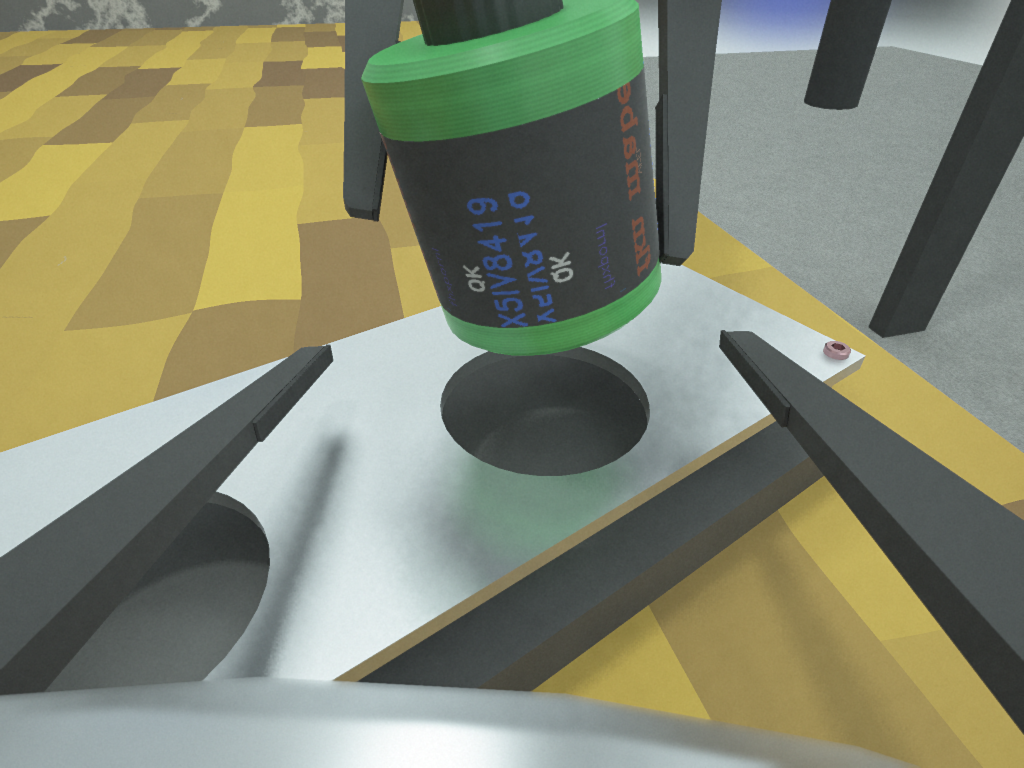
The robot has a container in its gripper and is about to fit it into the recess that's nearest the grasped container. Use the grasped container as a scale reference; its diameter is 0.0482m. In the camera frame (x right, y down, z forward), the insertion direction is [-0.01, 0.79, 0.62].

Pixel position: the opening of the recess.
(544, 399)

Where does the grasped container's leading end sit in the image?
(552, 296)

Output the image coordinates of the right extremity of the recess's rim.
(649, 404)

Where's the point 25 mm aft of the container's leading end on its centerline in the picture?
(528, 188)

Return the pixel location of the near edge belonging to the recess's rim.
(541, 475)

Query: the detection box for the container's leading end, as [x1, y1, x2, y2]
[457, 250, 651, 355]

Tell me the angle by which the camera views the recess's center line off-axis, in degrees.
50.7

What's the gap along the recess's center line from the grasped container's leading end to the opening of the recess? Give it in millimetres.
26.9 mm

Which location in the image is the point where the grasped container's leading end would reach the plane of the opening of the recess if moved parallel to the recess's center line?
(547, 390)

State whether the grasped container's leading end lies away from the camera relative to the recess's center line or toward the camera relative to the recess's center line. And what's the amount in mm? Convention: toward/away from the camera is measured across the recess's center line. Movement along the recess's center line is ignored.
3.7 mm away

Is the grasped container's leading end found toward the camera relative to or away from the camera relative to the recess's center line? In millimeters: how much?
3.7 mm away

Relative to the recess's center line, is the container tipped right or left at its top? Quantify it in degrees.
13.0° left
